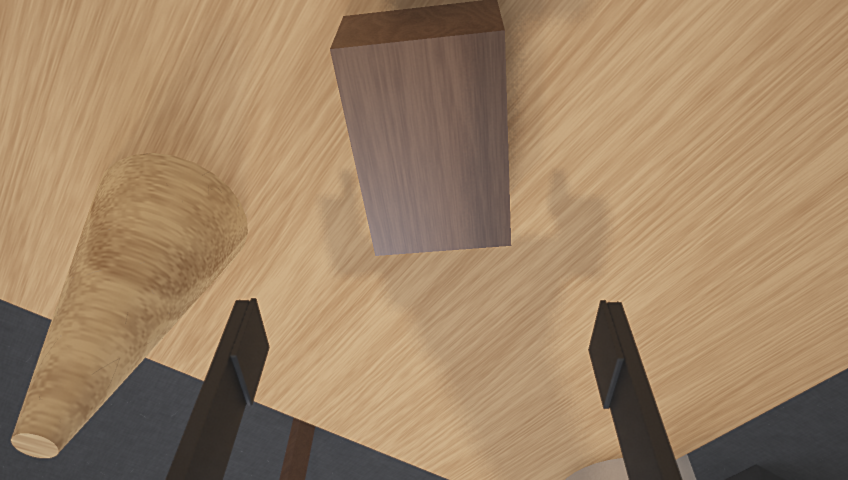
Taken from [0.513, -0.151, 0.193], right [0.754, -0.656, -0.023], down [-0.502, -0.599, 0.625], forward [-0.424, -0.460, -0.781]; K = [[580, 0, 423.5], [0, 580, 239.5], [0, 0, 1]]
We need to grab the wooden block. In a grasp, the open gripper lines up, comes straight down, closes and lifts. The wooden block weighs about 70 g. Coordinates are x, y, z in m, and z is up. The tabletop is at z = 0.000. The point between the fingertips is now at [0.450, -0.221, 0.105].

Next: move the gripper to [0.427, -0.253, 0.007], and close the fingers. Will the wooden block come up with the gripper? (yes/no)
yes

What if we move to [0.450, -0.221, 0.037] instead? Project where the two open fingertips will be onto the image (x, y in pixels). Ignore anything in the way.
[314, 162] and [547, 162]

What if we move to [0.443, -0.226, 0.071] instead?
[290, 252] and [555, 252]

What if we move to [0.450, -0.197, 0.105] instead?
[171, 260] and [530, 261]

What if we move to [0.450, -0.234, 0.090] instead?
[318, 307] and [608, 308]

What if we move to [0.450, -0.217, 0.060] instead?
[288, 196] and [551, 196]
